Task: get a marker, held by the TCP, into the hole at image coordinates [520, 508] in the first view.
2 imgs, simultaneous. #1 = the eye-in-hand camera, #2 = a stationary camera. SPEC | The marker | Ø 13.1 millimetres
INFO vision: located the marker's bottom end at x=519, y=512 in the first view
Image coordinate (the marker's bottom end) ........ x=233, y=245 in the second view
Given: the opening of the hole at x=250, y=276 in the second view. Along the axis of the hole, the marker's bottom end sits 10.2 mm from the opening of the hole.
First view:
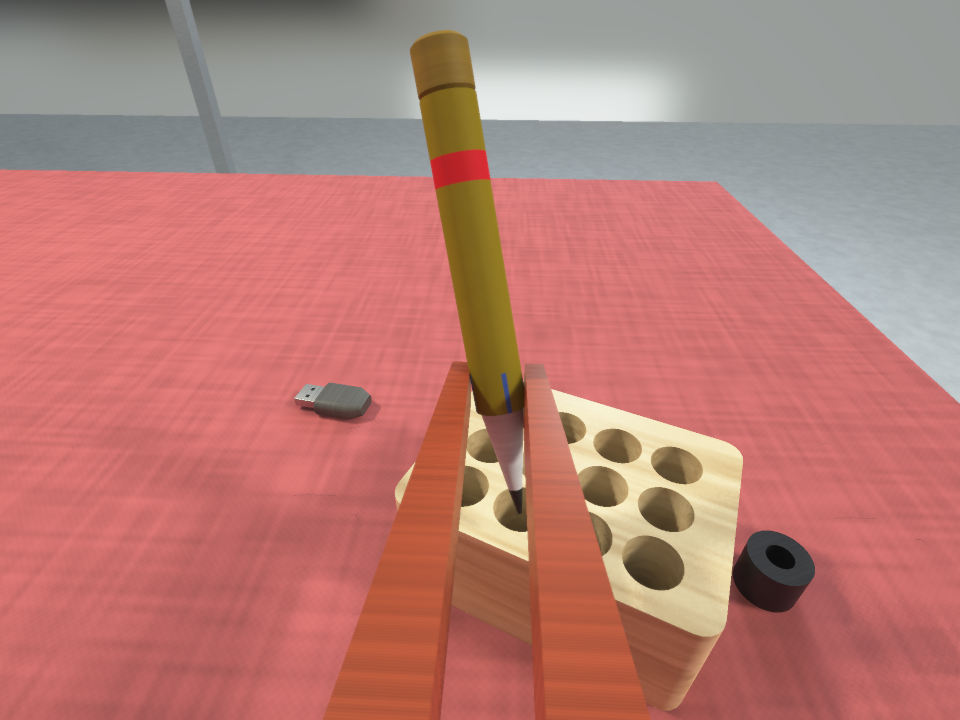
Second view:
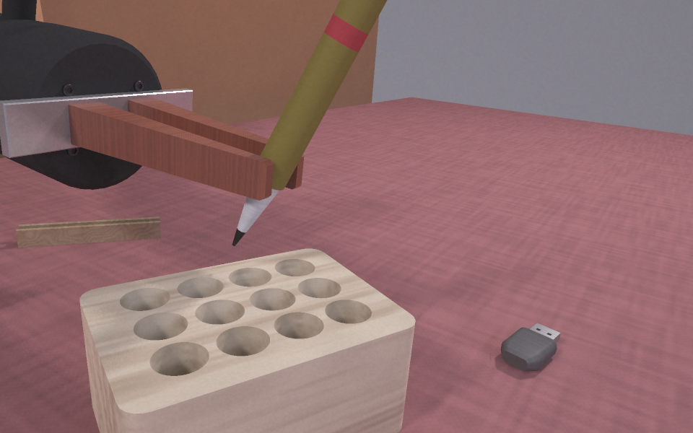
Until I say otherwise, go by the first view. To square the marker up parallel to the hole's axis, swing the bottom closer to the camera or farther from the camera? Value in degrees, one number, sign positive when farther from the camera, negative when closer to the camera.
22

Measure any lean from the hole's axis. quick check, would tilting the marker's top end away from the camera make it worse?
yes

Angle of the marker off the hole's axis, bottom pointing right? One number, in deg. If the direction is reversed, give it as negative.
13

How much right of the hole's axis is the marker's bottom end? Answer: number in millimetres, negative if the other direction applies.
-0.1

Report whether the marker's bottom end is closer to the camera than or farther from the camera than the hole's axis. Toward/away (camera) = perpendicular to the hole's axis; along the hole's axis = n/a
closer
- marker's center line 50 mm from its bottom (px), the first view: x=488, y=331
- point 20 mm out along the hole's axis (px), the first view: x=523, y=461
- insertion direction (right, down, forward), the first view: [0.00, 0.81, 0.59]
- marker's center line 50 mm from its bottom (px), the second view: x=293, y=133
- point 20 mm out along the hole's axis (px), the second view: x=250, y=227
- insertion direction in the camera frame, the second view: [-0.07, 0.94, 0.34]
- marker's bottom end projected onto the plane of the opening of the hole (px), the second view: x=233, y=269
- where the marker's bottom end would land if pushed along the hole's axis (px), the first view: x=517, y=535

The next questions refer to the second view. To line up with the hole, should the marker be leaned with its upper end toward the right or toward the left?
Its upper end should be leaned toward the left.

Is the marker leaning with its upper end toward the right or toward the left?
Its upper end is leaning toward the right.
